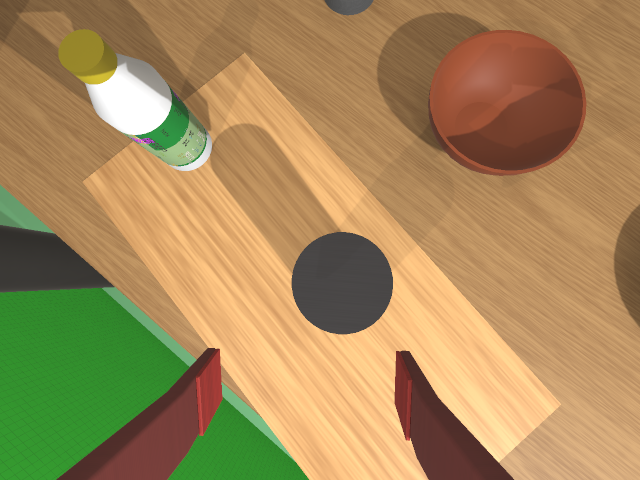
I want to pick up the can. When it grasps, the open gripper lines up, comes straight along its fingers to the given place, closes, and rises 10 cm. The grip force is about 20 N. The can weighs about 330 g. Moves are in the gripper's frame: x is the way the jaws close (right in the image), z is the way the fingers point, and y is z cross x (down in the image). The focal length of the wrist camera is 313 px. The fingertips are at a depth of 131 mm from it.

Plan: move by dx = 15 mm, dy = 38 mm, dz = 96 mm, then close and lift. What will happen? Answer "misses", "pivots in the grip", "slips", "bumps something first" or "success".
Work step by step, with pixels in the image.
Open fingertips: (289, 348) and (388, 349)
Their height above the table: 88 mm
Way in: clear.
Between the pads: nothing. They close 6 mm to the side of it.
Answer: misses

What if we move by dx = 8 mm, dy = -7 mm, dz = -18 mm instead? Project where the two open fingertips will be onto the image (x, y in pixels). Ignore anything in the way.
(223, 384) and (427, 388)

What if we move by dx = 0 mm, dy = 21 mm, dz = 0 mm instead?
(223, 418) and (393, 422)

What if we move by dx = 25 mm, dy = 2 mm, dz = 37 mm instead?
(291, 339) and (428, 340)

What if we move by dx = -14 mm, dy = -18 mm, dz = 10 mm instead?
(195, 324) and (359, 326)
